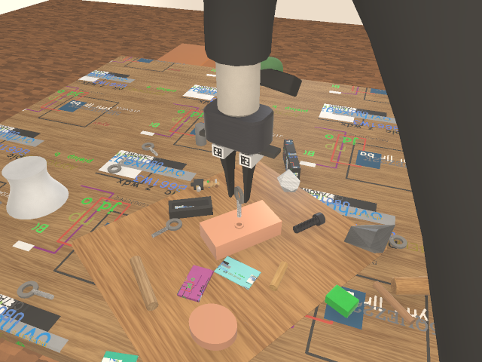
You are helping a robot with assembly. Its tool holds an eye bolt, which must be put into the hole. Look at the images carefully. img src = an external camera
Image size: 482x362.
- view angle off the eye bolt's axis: 48°
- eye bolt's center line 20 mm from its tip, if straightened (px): (239, 205)
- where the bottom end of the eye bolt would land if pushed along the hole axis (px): (239, 224)
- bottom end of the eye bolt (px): (239, 216)
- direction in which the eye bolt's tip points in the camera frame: [0.00, 0.80, 0.60]
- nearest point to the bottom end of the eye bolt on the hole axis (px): (239, 216)
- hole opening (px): (239, 224)
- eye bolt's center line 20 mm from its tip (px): (239, 205)
